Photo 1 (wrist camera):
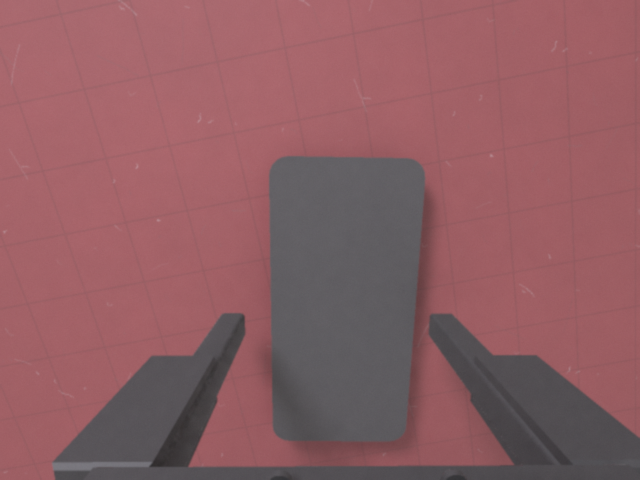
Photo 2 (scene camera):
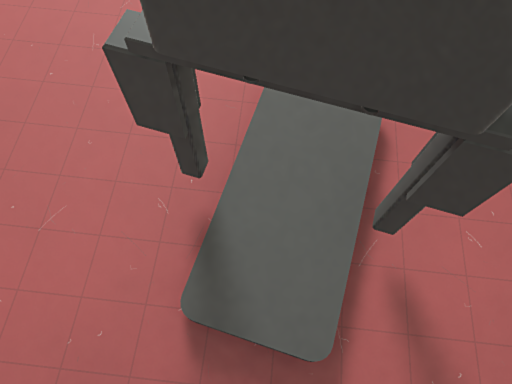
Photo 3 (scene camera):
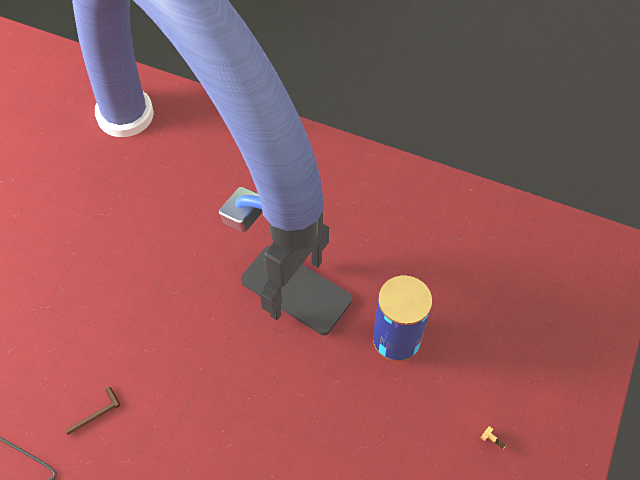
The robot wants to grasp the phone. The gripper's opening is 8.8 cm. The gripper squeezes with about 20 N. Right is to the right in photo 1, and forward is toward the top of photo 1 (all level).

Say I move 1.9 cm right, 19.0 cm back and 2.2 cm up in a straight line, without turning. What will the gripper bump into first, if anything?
The can
